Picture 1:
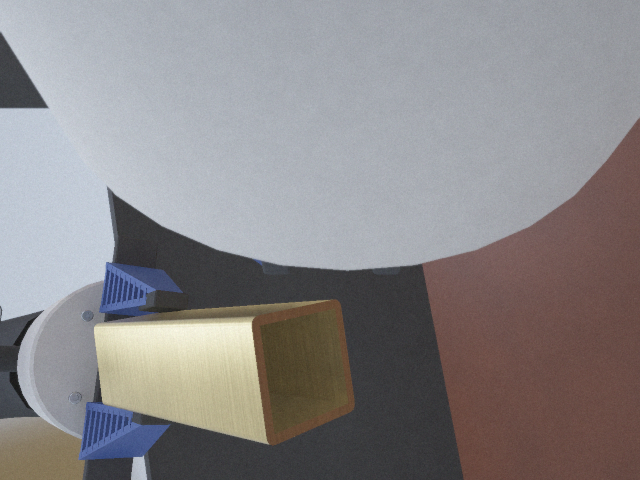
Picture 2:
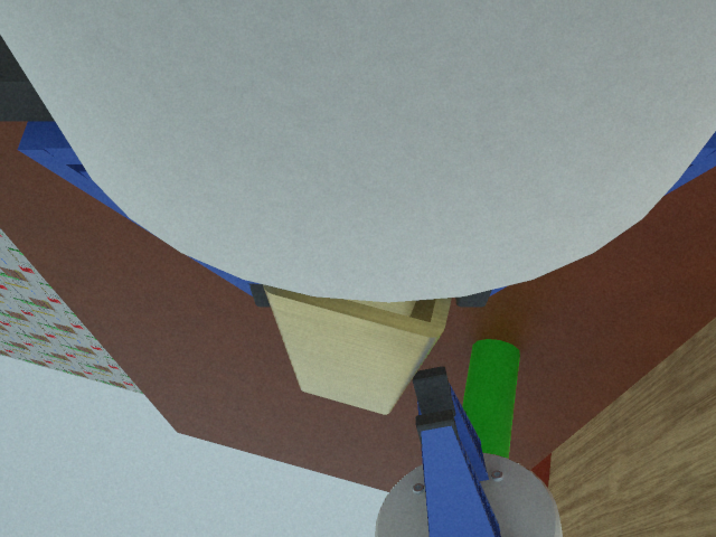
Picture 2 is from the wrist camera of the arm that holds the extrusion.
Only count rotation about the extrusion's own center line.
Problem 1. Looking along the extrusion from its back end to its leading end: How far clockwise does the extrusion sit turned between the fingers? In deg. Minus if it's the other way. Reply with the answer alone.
15

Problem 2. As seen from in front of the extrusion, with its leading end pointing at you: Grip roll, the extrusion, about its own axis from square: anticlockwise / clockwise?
anticlockwise

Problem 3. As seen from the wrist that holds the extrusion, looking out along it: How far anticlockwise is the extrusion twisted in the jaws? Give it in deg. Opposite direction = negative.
-15

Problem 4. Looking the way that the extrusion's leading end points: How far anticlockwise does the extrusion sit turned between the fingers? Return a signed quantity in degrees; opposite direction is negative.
-15
